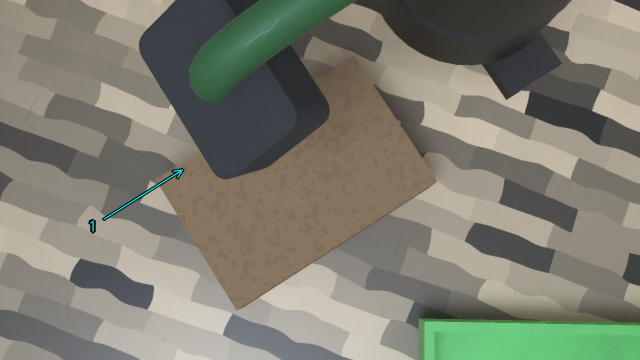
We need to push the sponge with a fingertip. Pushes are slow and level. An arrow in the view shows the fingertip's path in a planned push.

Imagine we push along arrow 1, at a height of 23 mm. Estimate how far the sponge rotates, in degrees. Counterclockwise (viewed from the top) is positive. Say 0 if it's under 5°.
-8

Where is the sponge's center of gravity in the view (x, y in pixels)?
(297, 184)
